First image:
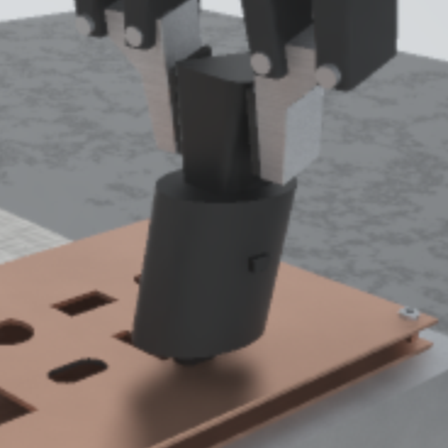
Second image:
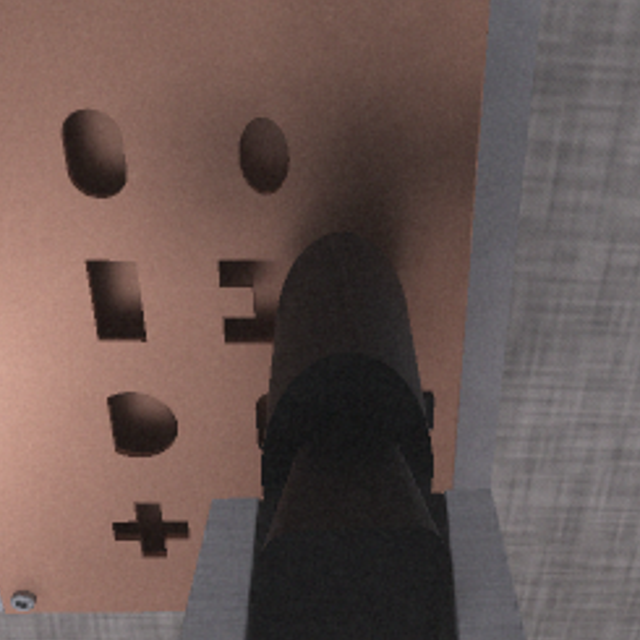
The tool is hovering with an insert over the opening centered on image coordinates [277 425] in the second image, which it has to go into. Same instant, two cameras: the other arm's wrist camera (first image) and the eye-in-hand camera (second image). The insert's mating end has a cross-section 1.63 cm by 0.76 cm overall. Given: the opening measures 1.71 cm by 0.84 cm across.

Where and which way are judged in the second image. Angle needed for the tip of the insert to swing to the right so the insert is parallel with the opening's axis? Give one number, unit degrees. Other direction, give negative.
+2.2
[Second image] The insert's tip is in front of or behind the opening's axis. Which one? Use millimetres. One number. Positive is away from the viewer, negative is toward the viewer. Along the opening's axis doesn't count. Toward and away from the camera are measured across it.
-28.2
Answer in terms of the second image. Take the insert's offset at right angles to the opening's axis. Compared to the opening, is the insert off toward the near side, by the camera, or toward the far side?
Toward the near side, 28.2 mm.
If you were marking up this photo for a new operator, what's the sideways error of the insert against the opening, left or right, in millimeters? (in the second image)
Right, 10.4 mm
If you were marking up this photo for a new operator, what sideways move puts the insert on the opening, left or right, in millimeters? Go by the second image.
Left, 10.4 mm
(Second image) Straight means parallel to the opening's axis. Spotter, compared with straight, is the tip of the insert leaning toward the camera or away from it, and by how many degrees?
Away from the camera, 3.3°
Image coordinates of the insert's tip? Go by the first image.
(194, 357)
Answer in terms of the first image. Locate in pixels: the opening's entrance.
(77, 370)
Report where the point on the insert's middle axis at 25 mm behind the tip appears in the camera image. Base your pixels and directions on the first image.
(212, 262)
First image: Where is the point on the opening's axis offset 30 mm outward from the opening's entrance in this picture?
(84, 253)
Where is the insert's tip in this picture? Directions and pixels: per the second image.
(342, 315)
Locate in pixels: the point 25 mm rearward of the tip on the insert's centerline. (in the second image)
(344, 394)
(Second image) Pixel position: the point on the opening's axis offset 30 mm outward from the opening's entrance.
(260, 543)
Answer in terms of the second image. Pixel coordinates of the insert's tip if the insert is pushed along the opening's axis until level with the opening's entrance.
(342, 313)
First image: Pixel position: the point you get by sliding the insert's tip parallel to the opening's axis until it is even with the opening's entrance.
(194, 359)
